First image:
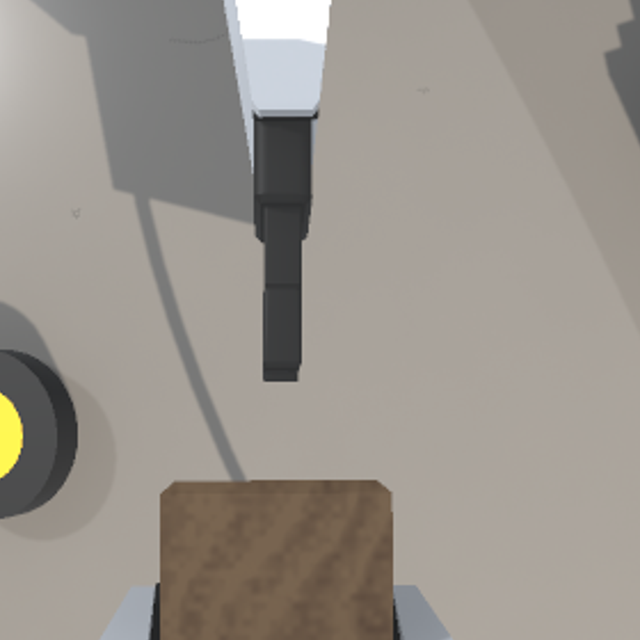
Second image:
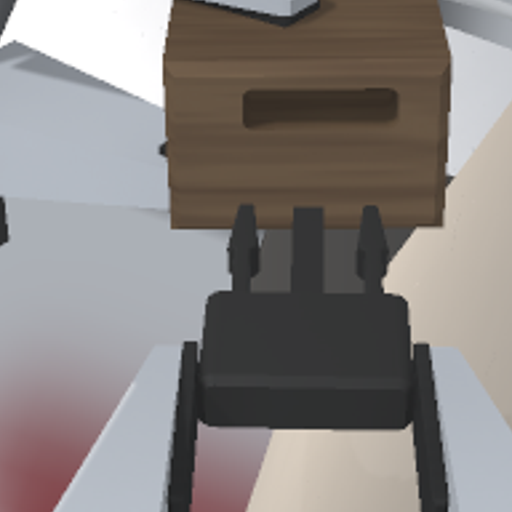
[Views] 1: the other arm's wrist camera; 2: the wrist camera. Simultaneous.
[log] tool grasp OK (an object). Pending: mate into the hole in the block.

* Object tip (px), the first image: [281, 372]
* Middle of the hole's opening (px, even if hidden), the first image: [221, 491]
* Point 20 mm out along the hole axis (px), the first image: [220, 356]
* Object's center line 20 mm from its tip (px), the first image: [281, 238]
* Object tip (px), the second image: [308, 220]
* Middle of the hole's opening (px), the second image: [320, 109]
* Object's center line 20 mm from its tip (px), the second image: [307, 304]
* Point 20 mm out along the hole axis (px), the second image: [324, 176]
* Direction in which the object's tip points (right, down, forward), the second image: [0.09, -0.49, 0.87]
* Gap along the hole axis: 17.2 mm
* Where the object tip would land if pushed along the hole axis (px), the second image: [306, 161]
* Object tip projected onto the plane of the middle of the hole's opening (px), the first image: [282, 490]
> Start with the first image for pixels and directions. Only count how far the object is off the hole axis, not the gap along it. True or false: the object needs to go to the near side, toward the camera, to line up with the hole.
False
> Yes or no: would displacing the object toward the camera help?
No
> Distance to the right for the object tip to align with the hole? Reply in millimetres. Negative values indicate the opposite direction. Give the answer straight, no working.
-8.8
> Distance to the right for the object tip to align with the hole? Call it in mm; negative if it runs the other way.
-8.8
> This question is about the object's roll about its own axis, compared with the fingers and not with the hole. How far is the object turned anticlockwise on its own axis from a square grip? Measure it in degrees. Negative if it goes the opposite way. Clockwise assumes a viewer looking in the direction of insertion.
0
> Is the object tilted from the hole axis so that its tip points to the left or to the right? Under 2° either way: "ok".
ok
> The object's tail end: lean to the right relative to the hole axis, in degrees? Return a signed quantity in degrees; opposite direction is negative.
1
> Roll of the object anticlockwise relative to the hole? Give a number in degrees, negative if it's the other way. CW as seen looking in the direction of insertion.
-1
